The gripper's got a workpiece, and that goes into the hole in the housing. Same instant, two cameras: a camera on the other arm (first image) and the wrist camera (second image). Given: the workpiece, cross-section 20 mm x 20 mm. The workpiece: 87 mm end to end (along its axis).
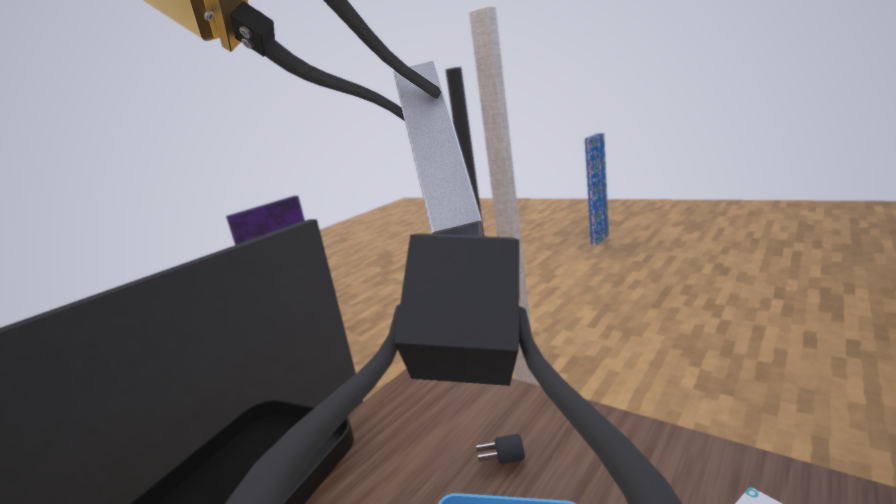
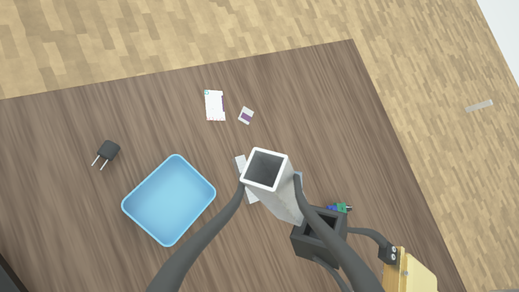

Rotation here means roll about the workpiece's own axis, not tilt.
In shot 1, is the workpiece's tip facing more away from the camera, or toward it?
toward

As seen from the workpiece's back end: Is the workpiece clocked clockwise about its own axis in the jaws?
yes

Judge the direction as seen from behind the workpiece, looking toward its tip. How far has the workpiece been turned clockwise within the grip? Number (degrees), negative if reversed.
20

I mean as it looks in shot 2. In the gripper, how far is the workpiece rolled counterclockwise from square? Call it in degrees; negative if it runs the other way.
-20
